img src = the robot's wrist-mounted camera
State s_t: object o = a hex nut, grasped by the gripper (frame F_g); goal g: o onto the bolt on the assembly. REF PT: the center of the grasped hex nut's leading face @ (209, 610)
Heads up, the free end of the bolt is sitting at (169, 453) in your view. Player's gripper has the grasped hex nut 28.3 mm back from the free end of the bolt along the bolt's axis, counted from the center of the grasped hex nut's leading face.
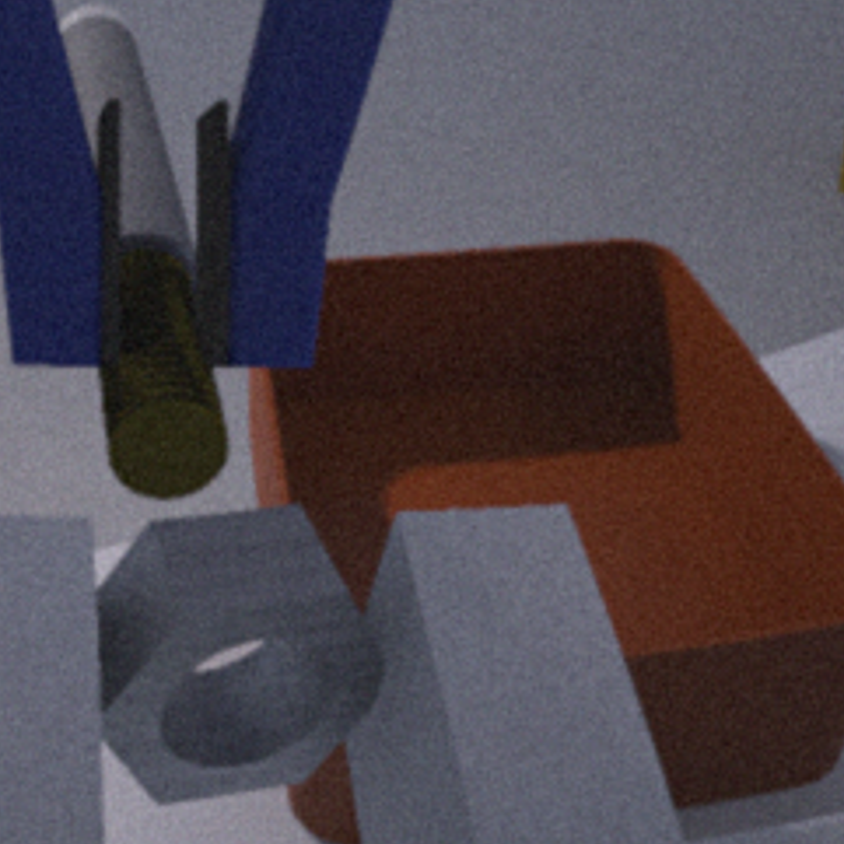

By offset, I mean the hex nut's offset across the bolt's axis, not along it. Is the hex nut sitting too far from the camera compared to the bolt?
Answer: No
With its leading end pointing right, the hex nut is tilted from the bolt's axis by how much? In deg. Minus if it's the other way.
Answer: -9.2
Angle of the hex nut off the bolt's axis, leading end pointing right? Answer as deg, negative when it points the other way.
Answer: -9.2
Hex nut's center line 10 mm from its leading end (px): (248, 704)
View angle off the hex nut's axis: 45.8°
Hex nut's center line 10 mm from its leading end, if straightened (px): (225, 705)
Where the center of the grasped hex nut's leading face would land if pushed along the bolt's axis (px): (173, 408)
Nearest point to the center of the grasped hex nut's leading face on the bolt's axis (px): (202, 660)
